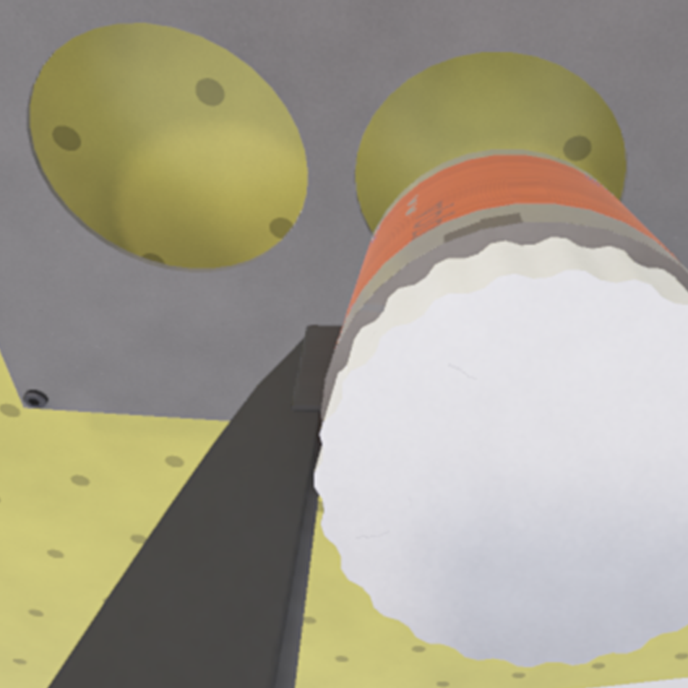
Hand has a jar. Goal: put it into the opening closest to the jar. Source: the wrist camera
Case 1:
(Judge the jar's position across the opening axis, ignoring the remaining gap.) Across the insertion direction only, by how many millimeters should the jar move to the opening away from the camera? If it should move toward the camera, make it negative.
-5.0 mm

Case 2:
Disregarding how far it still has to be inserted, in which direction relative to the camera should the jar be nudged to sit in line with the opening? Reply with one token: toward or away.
toward

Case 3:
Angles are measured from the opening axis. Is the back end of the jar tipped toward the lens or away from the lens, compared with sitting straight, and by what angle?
Toward the lens, 18°

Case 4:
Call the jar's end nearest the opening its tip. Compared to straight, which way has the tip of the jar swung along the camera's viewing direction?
Away from the camera

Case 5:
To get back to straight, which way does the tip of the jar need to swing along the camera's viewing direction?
Toward the camera

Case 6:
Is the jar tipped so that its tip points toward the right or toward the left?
Its tip points toward the left.

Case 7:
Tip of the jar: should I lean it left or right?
Right.

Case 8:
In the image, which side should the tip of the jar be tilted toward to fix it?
Right
